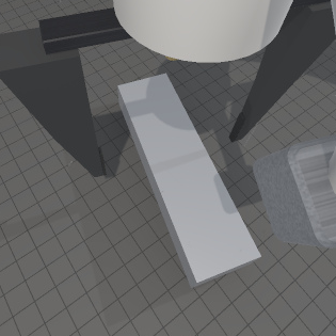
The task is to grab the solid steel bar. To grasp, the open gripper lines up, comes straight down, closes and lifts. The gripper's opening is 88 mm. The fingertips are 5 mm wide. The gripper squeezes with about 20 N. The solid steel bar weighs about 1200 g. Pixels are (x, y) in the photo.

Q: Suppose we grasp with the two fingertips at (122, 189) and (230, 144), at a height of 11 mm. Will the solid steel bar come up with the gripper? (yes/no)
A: yes
